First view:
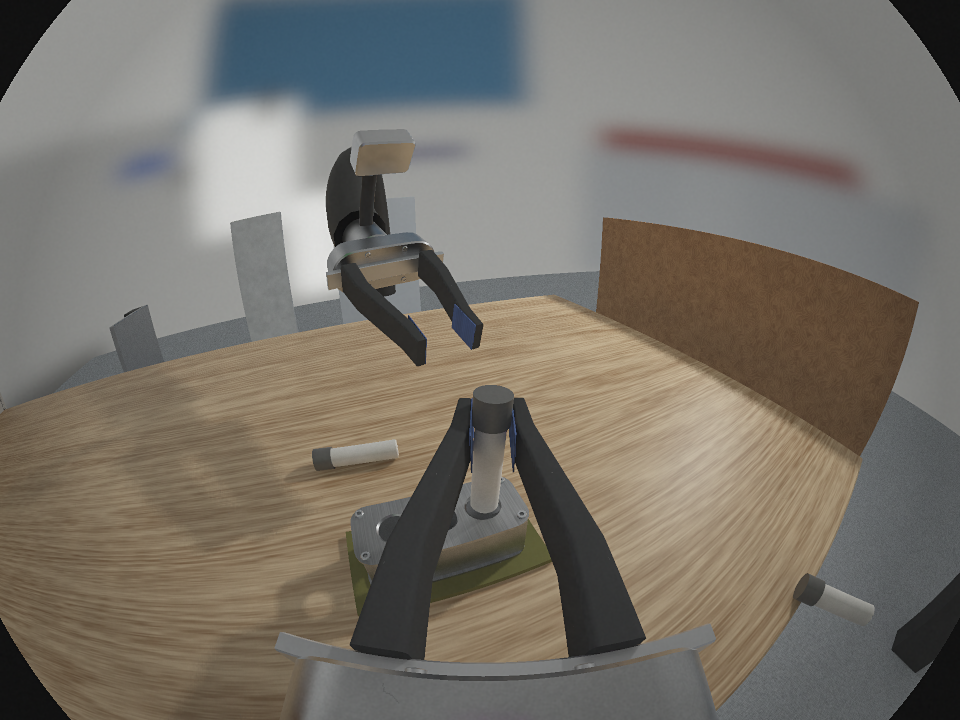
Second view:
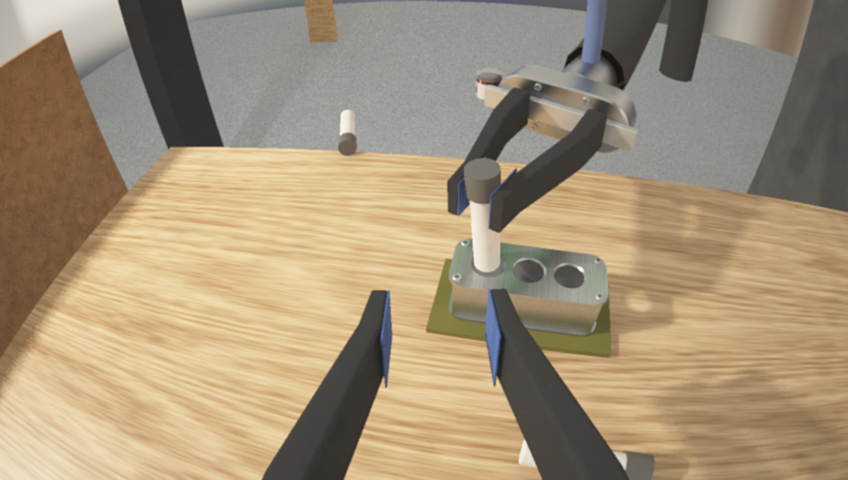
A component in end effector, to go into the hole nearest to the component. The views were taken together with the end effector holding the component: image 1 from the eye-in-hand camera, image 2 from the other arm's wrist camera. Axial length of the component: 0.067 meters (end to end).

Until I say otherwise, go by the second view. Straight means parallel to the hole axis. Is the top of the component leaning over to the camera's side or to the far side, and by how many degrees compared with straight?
To the camera's side, 2 degrees.
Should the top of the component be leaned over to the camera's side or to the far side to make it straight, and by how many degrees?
To the far side, 2 degrees.
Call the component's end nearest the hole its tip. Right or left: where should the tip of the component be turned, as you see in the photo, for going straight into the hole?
left
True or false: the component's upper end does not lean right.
true
